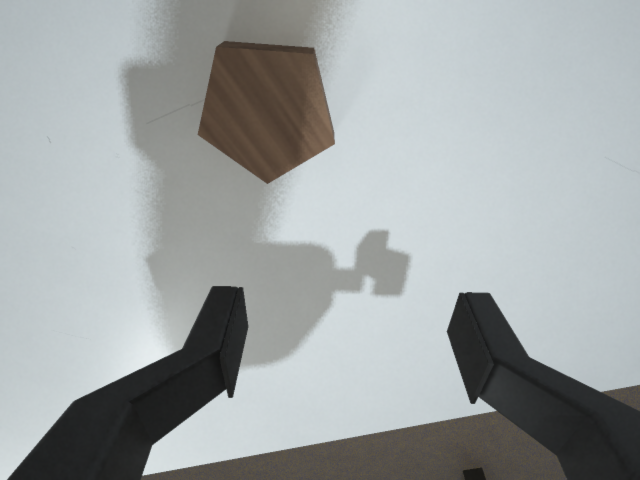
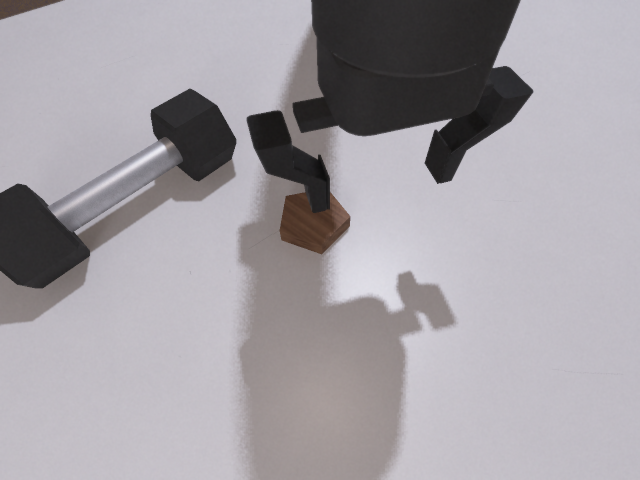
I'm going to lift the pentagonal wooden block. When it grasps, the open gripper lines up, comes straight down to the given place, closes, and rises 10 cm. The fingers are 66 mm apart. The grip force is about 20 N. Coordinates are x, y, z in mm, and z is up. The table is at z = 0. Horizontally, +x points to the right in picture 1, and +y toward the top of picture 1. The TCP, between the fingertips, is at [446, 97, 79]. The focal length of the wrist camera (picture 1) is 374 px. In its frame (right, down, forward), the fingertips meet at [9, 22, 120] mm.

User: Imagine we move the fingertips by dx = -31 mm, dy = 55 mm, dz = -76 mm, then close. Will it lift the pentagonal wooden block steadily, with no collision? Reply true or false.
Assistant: true
